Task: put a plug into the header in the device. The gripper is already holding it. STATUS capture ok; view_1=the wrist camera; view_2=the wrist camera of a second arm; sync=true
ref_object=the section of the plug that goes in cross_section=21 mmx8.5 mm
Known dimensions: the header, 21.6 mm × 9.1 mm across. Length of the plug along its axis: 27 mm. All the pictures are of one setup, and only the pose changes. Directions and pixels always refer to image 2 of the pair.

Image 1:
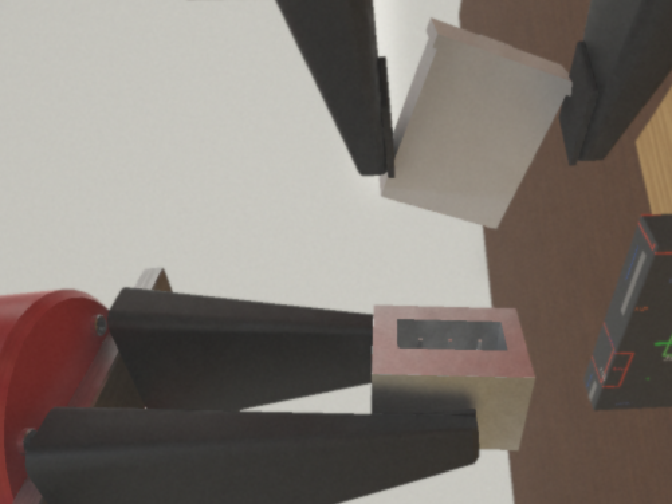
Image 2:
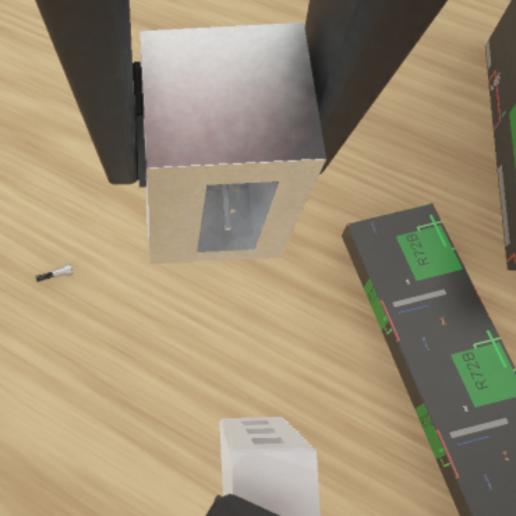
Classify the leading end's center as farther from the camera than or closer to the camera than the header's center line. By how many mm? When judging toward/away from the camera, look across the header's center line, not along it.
closer, 5.3 mm
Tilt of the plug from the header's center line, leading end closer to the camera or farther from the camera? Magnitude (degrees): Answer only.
closer, 17°
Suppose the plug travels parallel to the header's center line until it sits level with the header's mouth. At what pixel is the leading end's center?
(236, 203)

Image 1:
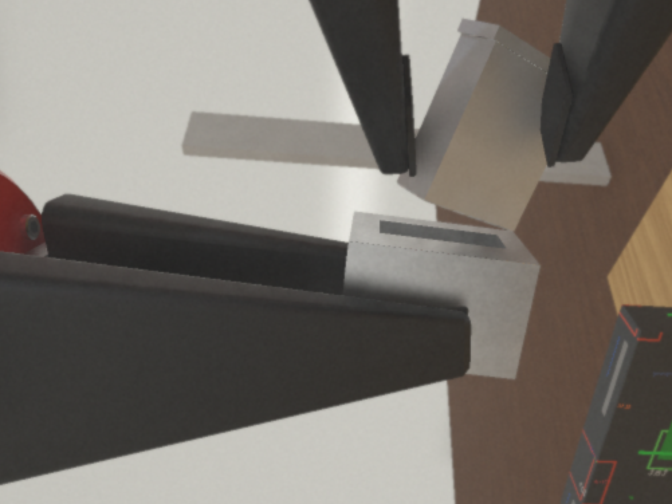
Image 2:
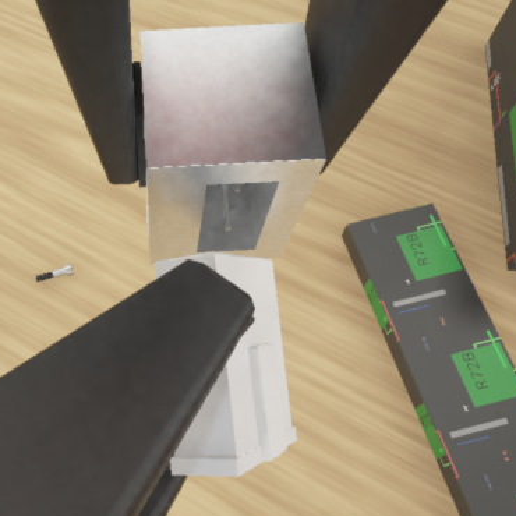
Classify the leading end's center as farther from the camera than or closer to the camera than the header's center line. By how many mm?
farther, 1.1 mm
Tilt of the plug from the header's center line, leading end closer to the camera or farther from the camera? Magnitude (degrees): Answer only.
closer, 16°
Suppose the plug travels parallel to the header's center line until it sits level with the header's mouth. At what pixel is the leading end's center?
(214, 226)

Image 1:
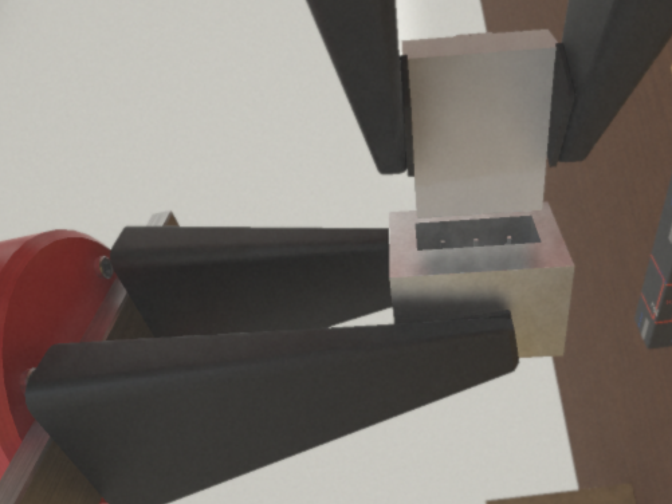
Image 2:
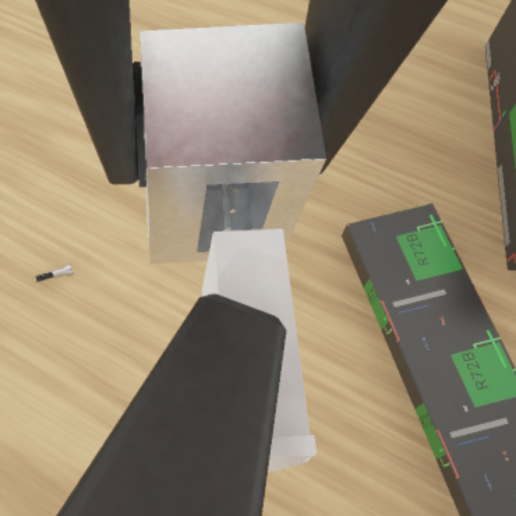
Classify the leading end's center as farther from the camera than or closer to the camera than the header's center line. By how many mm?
0.0 mm
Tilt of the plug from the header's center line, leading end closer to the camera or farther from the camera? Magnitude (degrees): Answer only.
0°
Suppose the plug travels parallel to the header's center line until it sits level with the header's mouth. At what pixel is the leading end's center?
(233, 220)

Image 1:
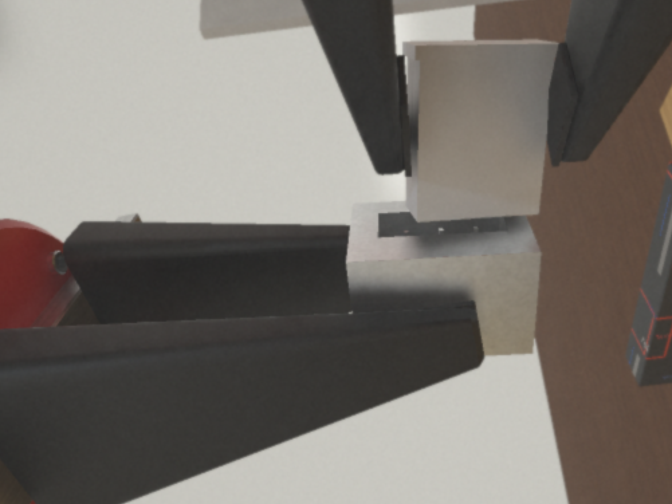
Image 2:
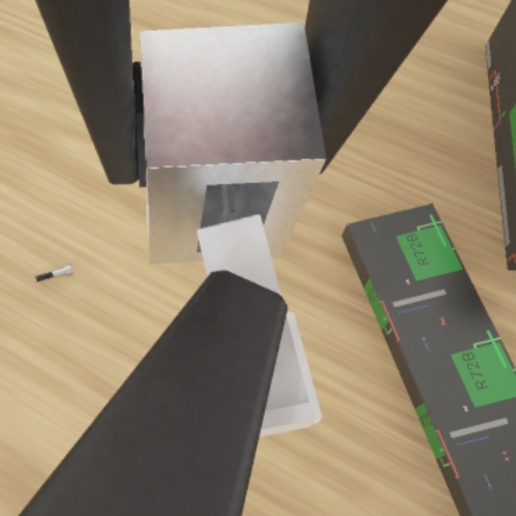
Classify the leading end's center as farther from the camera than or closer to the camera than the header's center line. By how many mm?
farther, 5.2 mm
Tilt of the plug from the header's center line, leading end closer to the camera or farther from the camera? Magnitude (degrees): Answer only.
closer, 5°
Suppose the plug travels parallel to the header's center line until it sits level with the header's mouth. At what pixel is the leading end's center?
(232, 235)
